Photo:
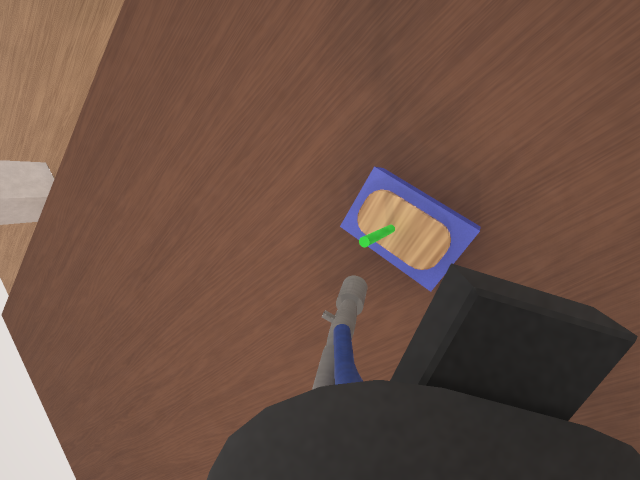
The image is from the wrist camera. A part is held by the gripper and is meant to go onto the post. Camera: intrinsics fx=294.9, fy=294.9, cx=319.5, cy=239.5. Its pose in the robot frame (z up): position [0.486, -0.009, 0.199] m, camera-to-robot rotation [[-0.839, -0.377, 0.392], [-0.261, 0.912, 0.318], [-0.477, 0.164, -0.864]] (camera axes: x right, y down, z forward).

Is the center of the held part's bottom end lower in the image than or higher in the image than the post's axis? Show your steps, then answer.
Leading end at [355, 286], post at [364, 241]
Gap along the axis ≈ 1.9 mm
Pushed straight on, it lands at [356, 284]
Its miss has a component of 43.8 px toward the bottom of the picture
Scale that way ≈ 2.03 px/mm
Offset = 43.8 / 2.03 = 21.6 mm
So: lower

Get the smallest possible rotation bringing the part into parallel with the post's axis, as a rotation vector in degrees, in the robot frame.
[8, 16, 0]

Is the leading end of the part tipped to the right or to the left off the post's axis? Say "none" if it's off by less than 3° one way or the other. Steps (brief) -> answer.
Leading end at [355, 286]
50 mm back along its center line: [331, 365]
If it were straight, that would be at [299, 330]
The difference has a component of 30.1 px to the right
At about 2.74 px/mm, that's 30.1 / 2.74 = 11.0 mm
Its back end leans asin(11.0 / 50) = 13° that way, so its leading end points to the left
So: left

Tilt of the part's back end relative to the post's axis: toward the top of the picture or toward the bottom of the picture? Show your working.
Leading end at [355, 286]
50 mm back along its center line: [331, 365]
If it were straight, that would be at [299, 330]
The difference has a component of 29.4 px toward the bottom of the picture
At about 2.75 px/mm, that's 29.4 / 2.75 = 10.7 mm
Its back end leans asin(10.7 / 50) = 12° that way, so its leading end points toward the top of the picture
So: down

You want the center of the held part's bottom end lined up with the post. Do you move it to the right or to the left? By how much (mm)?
right, 3.3 mm

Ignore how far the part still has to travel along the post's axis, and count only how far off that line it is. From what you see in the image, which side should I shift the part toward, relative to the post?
The right

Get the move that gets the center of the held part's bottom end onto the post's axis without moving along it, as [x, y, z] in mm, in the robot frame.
[3.3, -21.6, 0.0]

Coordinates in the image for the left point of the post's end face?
[359, 241]

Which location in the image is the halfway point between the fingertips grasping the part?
[334, 344]

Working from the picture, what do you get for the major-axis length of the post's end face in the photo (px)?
11 px

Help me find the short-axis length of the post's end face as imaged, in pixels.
10 px

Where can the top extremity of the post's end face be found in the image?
[364, 236]

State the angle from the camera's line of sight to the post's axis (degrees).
23°

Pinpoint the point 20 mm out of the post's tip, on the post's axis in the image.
[347, 250]
